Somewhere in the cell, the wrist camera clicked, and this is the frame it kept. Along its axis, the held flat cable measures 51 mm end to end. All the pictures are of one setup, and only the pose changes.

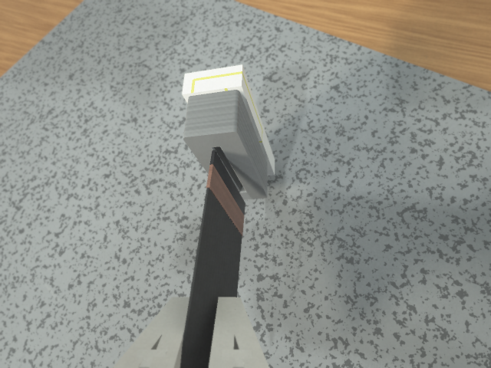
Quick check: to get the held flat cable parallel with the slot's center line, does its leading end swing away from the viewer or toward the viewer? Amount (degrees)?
toward, 8 degrees
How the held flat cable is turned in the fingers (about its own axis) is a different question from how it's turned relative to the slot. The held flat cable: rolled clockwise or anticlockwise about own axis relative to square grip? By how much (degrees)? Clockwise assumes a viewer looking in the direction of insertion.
anticlockwise, 17 degrees
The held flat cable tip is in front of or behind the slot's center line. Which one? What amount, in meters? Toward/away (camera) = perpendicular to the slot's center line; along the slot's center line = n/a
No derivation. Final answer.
behind, 0.0002 m
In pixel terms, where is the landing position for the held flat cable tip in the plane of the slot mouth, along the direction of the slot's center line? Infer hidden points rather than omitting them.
[230, 172]

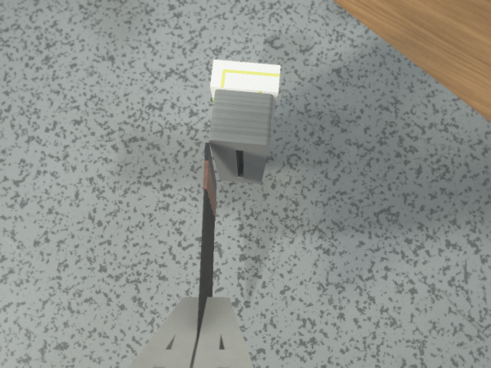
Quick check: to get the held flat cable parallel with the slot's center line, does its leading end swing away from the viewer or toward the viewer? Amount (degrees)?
toward, 9 degrees
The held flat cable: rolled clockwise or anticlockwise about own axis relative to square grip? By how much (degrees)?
0 degrees
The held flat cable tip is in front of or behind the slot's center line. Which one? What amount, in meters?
in front, 0.0041 m
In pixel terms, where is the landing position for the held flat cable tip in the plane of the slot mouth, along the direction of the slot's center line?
[212, 158]

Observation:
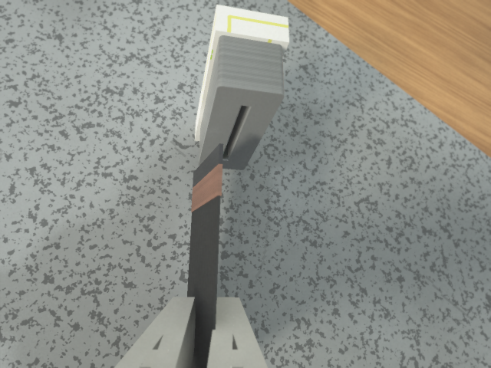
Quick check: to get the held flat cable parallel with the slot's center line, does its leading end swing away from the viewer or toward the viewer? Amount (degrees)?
away, 8 degrees
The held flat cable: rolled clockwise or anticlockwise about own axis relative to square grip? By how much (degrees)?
clockwise, 19 degrees
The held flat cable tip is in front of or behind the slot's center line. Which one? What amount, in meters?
behind, 0.0027 m
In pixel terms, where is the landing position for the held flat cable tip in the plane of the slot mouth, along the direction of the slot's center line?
[207, 141]

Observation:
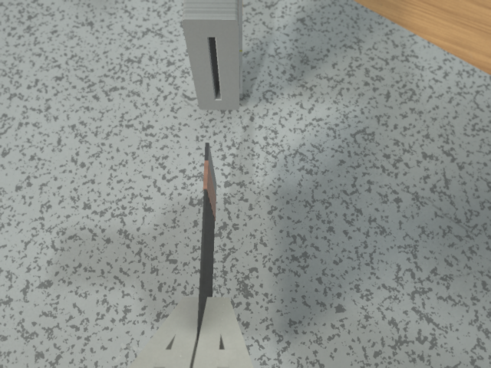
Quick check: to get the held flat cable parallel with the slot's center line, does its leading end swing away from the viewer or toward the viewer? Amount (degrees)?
0 degrees
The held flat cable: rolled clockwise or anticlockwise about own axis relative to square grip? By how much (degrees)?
0 degrees
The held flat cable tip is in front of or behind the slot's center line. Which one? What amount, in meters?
0.0000 m
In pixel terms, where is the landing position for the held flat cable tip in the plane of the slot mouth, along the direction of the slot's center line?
[215, 72]

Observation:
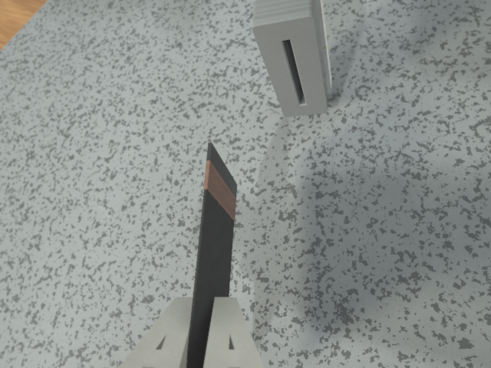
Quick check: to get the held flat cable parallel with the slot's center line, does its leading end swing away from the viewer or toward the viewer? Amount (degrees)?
toward, 1 degree
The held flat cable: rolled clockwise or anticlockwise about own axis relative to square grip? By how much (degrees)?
anticlockwise, 12 degrees
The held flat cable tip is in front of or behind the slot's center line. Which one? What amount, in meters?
behind, 0.0054 m
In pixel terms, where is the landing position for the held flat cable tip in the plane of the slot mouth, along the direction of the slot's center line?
[231, 88]

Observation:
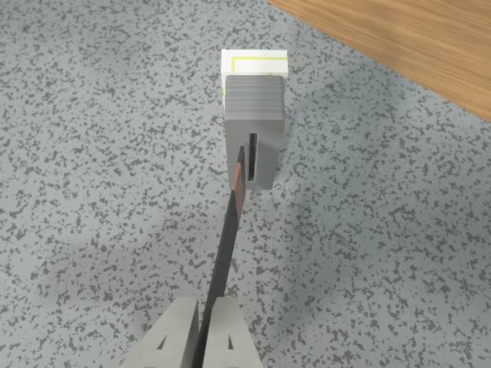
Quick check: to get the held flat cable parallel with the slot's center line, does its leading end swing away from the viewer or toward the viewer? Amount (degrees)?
0 degrees
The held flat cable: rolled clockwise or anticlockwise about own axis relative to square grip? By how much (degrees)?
anticlockwise, 2 degrees
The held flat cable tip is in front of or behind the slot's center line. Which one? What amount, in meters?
in front, 0.0002 m
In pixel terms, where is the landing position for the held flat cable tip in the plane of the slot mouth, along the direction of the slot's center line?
[243, 160]

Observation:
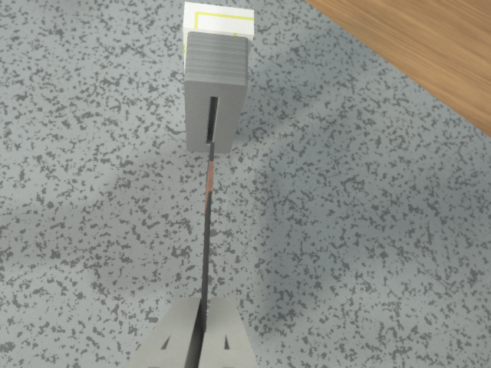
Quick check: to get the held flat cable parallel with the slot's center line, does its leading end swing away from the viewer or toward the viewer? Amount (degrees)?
0 degrees
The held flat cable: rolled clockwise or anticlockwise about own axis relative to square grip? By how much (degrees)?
clockwise, 8 degrees
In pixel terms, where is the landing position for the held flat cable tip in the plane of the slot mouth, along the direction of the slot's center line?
[211, 124]

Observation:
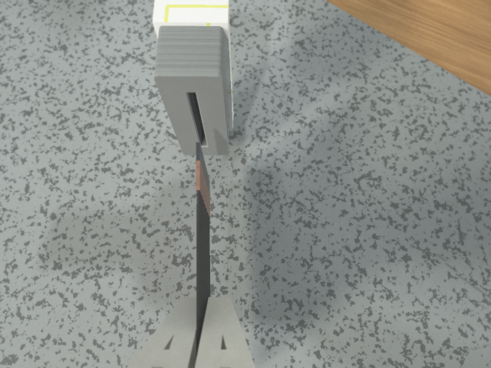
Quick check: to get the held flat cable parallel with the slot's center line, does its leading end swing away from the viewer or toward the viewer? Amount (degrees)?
toward, 1 degree
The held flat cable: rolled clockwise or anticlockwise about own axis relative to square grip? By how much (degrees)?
0 degrees
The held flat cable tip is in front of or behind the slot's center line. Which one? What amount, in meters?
behind, 0.0051 m
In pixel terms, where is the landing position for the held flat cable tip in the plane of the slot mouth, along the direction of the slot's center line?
[205, 134]
